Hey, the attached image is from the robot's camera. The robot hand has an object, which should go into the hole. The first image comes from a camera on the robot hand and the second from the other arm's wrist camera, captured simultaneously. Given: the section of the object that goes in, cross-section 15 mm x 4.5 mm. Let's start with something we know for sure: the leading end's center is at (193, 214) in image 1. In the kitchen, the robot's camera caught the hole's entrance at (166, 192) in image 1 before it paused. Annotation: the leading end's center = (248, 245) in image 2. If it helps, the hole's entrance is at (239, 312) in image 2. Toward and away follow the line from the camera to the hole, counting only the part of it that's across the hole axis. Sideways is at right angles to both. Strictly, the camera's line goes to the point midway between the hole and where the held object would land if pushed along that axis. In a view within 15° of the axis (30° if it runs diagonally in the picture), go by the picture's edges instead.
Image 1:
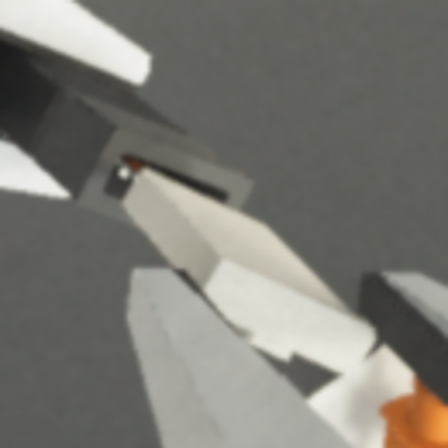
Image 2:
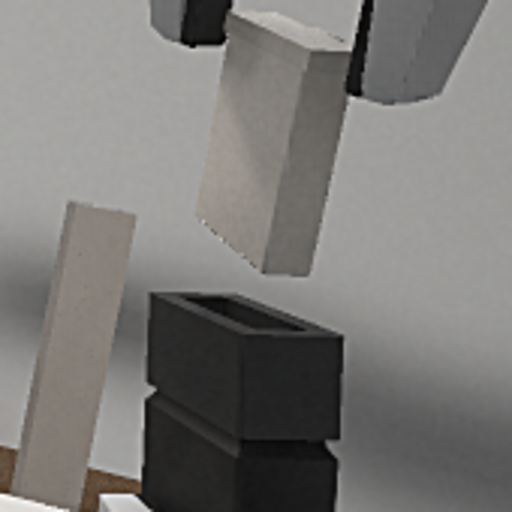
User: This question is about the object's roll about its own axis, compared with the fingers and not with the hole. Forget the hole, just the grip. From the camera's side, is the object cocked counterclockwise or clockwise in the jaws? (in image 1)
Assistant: clockwise
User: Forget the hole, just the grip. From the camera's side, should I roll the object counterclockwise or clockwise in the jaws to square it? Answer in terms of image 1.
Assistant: counterclockwise
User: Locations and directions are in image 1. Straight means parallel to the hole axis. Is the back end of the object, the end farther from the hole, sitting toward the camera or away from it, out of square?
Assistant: Toward the camera
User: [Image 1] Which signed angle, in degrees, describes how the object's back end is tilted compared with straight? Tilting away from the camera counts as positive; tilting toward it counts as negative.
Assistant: -13°
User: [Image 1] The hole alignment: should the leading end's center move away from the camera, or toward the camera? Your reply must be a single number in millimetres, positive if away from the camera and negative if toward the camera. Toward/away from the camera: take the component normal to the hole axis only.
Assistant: 2.1
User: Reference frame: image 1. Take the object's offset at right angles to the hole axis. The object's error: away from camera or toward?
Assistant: Toward the camera.
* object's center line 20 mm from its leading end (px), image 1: (280, 310)
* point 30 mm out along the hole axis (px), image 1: (361, 351)
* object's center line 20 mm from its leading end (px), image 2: (289, 45)
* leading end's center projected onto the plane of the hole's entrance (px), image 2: (245, 316)
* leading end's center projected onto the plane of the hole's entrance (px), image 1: (154, 183)
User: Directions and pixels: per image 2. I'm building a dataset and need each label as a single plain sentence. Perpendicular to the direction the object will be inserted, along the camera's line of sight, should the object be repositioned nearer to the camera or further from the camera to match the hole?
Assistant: It should be repositioned further from the camera.
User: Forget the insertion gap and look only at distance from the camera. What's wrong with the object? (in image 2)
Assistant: Too close to the camera.
